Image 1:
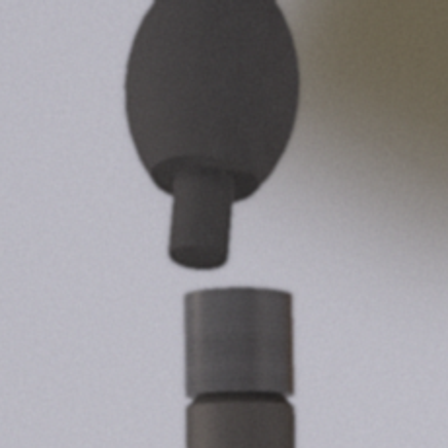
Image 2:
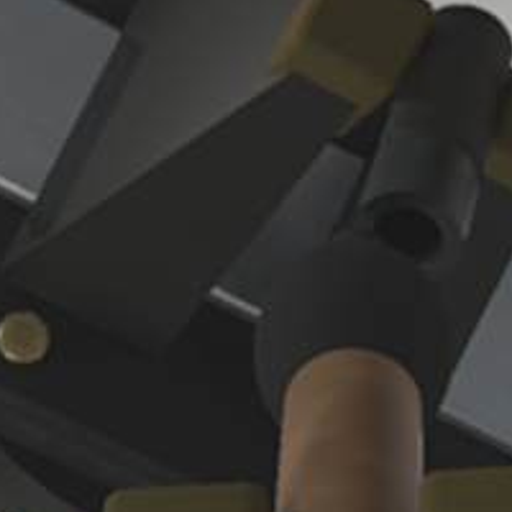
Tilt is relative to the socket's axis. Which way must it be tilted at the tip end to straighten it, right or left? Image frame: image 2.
right

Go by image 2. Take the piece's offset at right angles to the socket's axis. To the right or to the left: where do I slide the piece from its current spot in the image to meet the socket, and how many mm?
To the right, 2.7 mm

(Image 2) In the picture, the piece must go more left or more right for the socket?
More right

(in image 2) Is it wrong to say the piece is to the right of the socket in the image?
Yes

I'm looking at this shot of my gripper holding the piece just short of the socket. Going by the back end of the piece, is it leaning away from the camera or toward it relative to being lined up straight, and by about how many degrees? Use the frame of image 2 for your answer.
Toward the camera, 13°

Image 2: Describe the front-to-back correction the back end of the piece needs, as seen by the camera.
Leaning away from the camera

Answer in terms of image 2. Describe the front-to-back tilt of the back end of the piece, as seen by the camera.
Leaning toward the camera
